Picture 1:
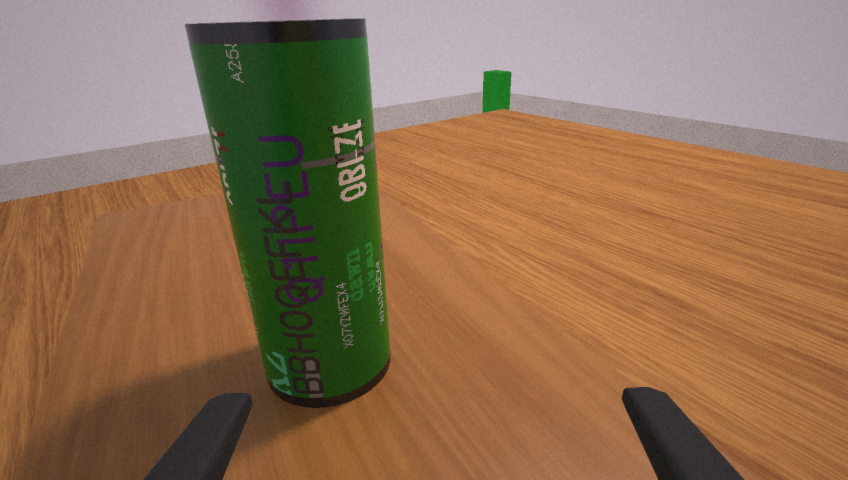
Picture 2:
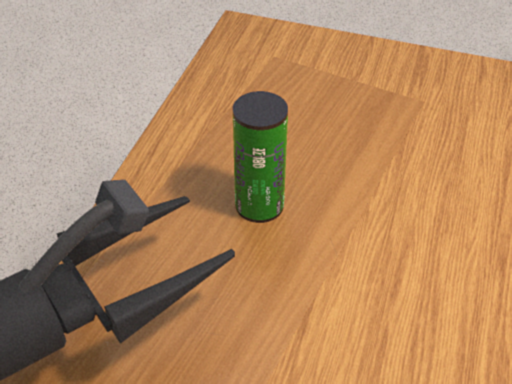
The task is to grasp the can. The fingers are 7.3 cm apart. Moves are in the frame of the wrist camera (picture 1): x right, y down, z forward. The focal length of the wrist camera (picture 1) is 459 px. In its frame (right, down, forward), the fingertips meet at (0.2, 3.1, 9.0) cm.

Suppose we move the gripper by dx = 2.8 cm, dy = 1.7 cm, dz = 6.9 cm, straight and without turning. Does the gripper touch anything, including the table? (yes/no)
yes
